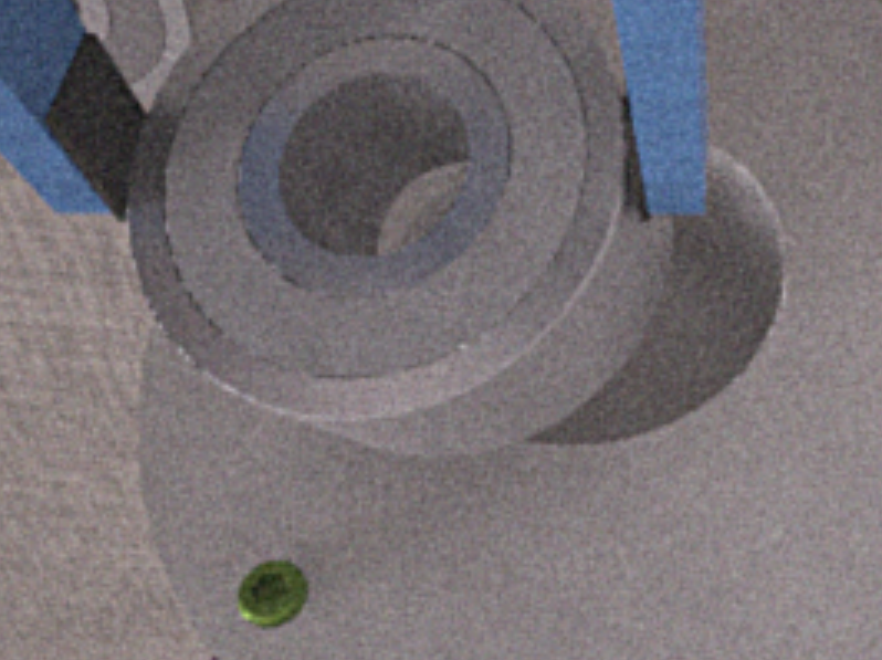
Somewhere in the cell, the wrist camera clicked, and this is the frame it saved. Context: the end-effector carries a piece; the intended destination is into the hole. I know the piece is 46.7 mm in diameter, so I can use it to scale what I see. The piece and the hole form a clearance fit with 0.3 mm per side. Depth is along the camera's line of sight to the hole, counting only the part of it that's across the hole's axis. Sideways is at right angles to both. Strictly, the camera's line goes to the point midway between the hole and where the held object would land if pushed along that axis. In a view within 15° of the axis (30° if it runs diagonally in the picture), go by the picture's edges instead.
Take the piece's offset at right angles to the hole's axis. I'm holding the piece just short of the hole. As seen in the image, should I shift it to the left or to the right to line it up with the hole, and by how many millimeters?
To the right, 13.4 mm

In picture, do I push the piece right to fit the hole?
Yes

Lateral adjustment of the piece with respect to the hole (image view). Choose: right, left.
Right

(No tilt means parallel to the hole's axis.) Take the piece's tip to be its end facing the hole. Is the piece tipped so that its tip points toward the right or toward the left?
Its tip points toward the right.

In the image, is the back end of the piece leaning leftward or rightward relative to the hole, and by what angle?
Leftward, 11°

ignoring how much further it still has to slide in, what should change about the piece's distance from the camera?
make it farther

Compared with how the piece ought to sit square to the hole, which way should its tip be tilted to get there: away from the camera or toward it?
Toward it

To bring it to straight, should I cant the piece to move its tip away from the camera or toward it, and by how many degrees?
Tip toward the camera, 15°
